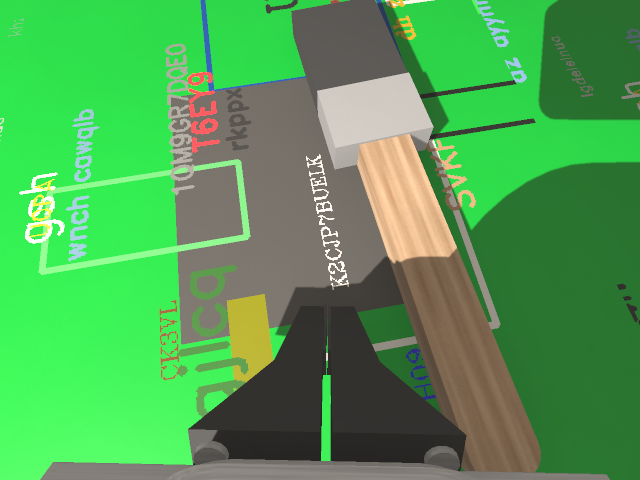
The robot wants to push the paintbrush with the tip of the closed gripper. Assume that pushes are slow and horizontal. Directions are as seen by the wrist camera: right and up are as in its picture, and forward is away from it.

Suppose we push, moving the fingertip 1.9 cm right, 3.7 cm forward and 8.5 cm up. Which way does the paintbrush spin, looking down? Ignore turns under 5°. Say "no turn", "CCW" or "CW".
CW
